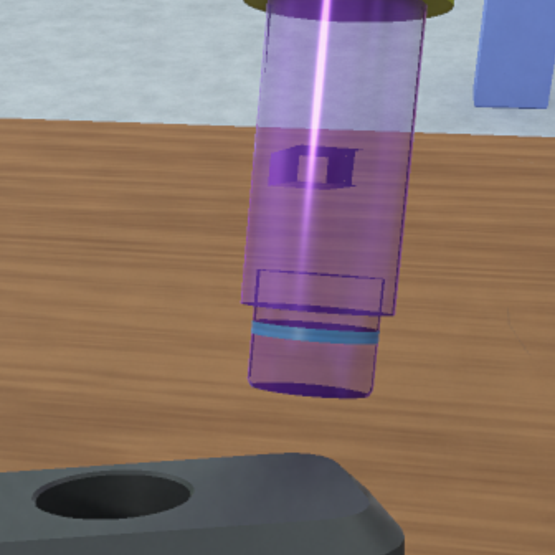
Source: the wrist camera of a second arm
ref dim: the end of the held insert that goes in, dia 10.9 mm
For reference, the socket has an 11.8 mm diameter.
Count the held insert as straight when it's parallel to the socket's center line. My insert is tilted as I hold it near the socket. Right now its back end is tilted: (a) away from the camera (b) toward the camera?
a
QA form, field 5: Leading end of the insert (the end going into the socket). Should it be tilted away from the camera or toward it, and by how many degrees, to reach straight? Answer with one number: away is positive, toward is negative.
6.5°
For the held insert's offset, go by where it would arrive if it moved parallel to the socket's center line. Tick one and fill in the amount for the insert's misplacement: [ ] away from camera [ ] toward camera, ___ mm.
Away from camera, 17.9 mm
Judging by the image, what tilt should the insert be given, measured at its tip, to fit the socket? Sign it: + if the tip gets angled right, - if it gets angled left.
7.0°
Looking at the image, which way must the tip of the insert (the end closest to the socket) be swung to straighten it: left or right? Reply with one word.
right
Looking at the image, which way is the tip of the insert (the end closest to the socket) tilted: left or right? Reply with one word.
left
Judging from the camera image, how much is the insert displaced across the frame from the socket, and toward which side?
16.2 mm toward the right
